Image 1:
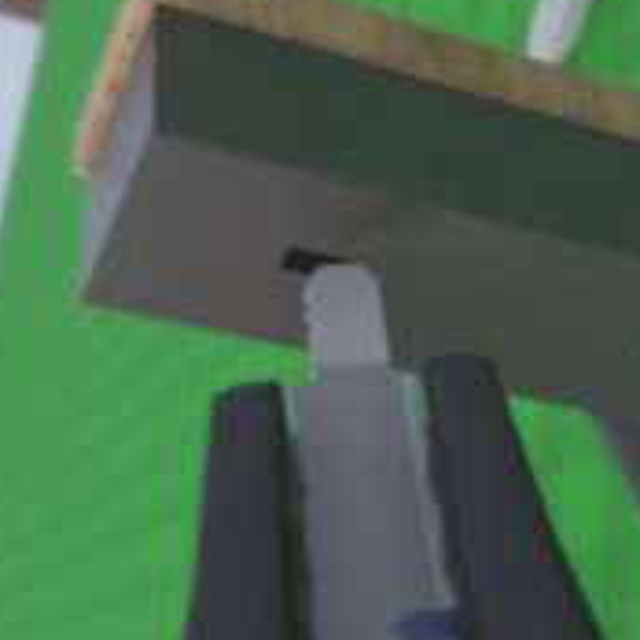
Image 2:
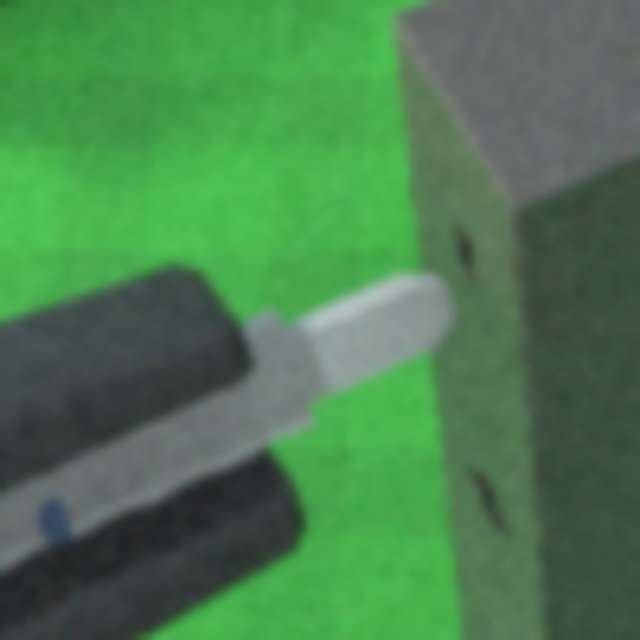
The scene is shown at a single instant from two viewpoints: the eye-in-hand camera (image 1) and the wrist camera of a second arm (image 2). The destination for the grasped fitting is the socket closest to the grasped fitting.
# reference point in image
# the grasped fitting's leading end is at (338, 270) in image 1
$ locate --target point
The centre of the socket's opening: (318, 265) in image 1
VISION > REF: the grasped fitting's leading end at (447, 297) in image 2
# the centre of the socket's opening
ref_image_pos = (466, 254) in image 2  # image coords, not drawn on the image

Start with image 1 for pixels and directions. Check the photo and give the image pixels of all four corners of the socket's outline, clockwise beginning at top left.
(290, 246), (358, 262), (346, 284), (278, 268)

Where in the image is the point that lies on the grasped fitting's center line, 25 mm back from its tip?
(377, 579)

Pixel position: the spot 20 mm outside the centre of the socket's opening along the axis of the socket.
(343, 492)

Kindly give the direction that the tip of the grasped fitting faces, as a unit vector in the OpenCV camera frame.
[-0.11, -0.59, 0.80]

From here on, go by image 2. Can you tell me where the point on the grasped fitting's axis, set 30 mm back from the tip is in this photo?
(25, 488)

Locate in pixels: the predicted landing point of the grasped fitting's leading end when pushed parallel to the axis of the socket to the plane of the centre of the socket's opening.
(481, 282)

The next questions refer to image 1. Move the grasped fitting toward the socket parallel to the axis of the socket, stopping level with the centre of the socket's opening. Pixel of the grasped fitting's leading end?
(335, 245)

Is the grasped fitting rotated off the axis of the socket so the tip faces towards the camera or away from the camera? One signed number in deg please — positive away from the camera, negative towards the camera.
0

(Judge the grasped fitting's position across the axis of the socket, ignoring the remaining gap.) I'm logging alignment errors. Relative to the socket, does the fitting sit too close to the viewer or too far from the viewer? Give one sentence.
It sits too close to the viewer.

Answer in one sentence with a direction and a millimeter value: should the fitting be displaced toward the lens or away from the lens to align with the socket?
It should be displaced 2 mm away from the lens.

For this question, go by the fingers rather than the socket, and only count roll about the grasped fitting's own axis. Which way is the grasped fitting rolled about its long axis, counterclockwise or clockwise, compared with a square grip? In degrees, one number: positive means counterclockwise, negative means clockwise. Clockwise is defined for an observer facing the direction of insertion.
-4

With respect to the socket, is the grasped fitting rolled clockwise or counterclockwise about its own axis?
counterclockwise

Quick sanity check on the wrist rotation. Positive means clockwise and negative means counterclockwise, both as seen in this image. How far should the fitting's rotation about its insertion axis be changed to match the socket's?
24°

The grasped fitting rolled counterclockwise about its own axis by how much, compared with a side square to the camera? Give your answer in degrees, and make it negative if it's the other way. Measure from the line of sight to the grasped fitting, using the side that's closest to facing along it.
-4

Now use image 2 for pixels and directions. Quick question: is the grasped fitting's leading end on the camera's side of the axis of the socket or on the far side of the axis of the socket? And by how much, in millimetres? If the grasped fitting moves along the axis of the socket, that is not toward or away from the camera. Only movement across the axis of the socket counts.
camera's side, 1 mm
